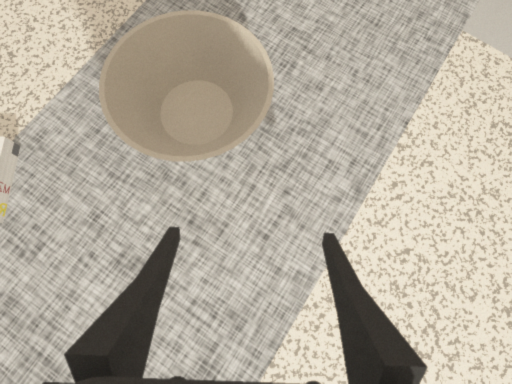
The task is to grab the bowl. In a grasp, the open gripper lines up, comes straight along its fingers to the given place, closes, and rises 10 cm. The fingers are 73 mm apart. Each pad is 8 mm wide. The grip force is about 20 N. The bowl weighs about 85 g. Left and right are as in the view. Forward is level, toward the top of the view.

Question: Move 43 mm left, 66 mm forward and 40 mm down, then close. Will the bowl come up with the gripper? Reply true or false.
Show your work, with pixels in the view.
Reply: Open fingertips: [135, 145] and [242, 150]
Their height above the table: 23 mm
Way in: clear.
The fingers overlap it by 27 mm from their tips.
They meet a corner or a slope.
That's too steep for friction to hold.
Answer: false
